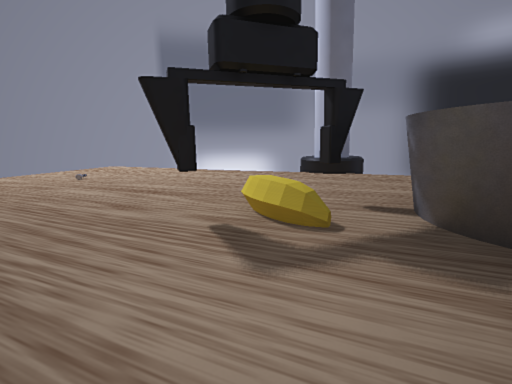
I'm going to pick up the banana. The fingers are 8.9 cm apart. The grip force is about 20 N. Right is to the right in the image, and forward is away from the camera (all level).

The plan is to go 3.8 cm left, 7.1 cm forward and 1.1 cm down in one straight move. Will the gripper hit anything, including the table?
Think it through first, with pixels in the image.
Path of the gripper's tip: (265, 166) to (220, 171)
Height above the table: 2.9 cm to 1.8 cm
Nothing is in the way.
Answer: No
